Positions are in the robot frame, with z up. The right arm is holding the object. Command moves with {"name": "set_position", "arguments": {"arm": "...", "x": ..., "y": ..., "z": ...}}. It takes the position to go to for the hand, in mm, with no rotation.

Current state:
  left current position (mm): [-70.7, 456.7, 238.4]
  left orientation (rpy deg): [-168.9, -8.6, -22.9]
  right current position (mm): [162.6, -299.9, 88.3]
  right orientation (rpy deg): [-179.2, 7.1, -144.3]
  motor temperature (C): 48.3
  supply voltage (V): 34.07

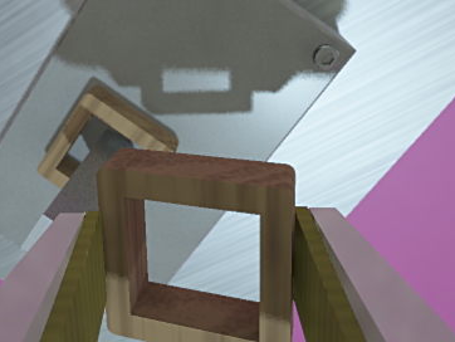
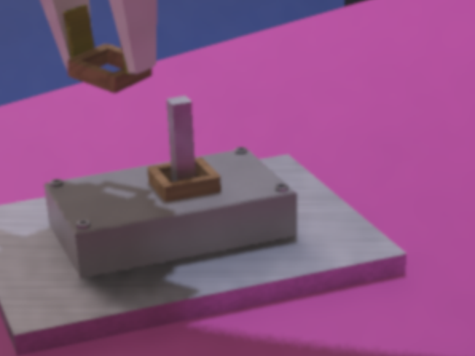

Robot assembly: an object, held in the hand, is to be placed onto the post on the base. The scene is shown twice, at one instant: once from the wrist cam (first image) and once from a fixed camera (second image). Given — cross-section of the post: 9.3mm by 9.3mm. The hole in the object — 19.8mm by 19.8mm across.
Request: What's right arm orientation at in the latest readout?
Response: [-179.2, 7.1, -144.3]
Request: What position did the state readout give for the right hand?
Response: [162.6, -299.9, 88.3]
